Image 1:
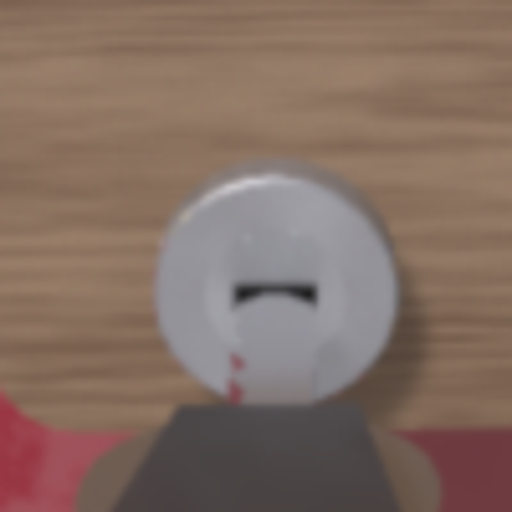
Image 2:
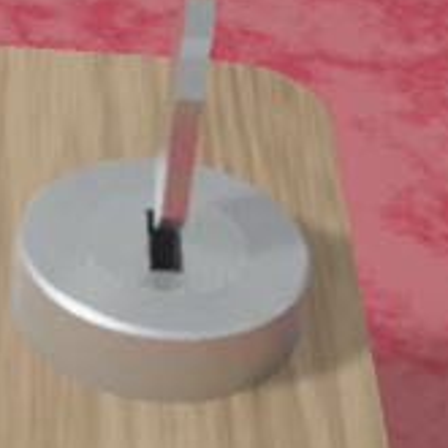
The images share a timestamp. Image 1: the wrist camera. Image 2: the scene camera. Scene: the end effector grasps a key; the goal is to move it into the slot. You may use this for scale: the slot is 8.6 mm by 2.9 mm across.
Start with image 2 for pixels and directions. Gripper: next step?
It's lined up and straight, so guide it straight in.

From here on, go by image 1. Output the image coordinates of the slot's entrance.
[275, 297]

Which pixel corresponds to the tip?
[274, 305]

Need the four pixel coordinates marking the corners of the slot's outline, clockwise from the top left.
[231, 284], [318, 283], [318, 310], [232, 311]

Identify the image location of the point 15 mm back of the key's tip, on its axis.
[270, 364]

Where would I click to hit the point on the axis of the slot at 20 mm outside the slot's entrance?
[269, 376]

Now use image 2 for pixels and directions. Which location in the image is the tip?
[168, 220]

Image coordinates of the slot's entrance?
[164, 240]

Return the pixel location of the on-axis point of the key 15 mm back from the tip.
[188, 70]

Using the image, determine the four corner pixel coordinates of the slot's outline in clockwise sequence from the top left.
[145, 209], [179, 211], [184, 273], [149, 271]

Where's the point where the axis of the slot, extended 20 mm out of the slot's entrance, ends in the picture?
[191, 40]

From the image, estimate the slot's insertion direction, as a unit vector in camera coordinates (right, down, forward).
[-0.08, 0.84, 0.54]

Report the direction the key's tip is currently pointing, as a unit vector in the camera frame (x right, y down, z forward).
[-0.08, 0.84, 0.54]

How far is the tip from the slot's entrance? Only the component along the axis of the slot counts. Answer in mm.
2.2 mm

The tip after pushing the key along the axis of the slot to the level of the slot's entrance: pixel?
[165, 241]

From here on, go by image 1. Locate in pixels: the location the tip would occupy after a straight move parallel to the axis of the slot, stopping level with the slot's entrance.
[275, 297]

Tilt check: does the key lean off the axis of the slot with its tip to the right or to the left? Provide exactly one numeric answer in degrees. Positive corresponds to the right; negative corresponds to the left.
0
